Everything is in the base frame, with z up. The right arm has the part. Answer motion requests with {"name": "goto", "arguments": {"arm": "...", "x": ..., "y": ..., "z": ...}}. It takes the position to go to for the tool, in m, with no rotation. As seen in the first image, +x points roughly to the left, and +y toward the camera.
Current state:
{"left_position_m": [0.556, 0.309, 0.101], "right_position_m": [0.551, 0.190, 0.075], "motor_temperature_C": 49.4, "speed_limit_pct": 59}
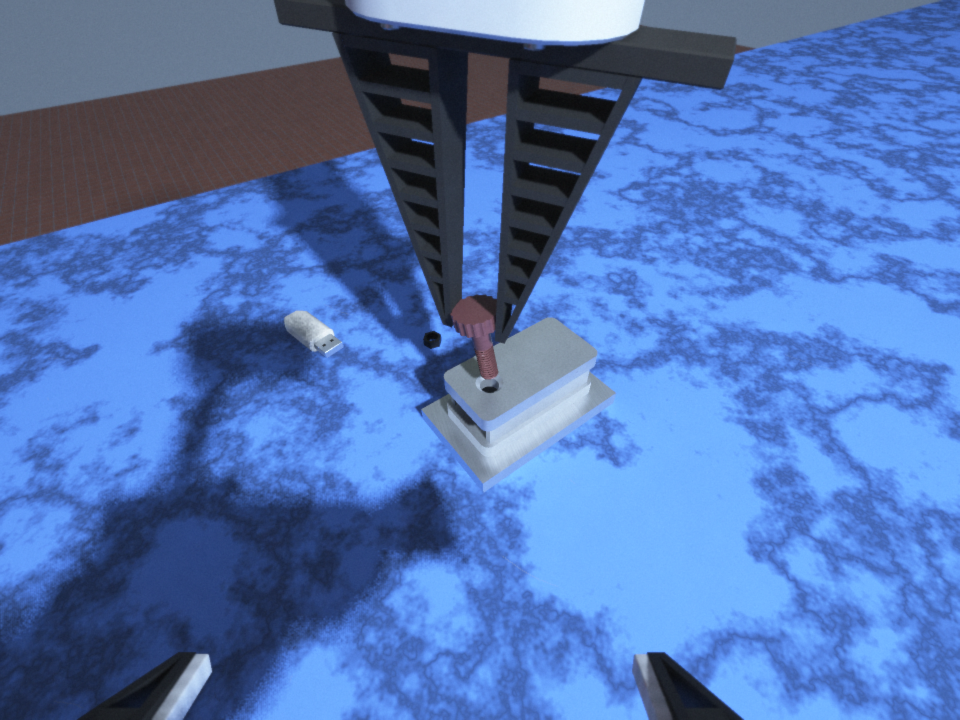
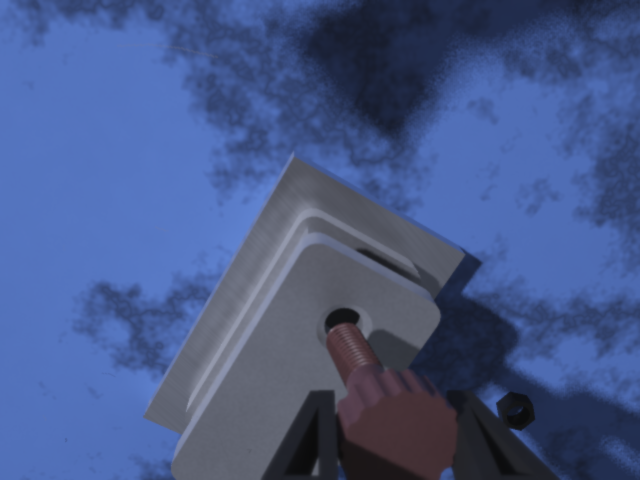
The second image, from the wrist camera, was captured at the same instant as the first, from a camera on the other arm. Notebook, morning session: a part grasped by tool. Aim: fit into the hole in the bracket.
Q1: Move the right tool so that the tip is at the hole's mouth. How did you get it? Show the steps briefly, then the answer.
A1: Now at [0.551, 0.190, 0.075]
Move by [0.000, -0.002, -0.009]
x: 0.551 + 0.000 = 0.551
y: 0.190 - 0.002 = 0.188
z: 0.075 - 0.009 = 0.066
So: {"name": "goto", "arguments": {"arm": "right", "x": 0.551, "y": 0.188, "z": 0.066}}
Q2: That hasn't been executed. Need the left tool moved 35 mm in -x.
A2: {"name": "goto", "arguments": {"arm": "left", "x": 0.521, "y": 0.309, "z": 0.101}}
